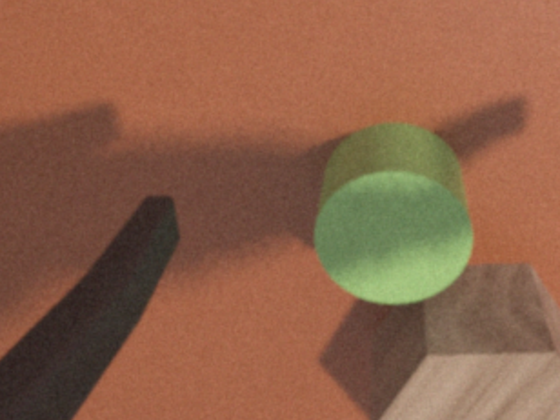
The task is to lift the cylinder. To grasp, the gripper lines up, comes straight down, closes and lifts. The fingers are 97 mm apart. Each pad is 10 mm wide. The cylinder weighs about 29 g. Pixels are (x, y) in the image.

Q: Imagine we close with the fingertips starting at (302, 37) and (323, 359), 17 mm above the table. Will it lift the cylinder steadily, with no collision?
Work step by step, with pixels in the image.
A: Way in: clear.
The fingers overlap it by 10 mm from their tips.
They meet a corner or a slope.
That's too steep for friction to hold.
Answer: No.
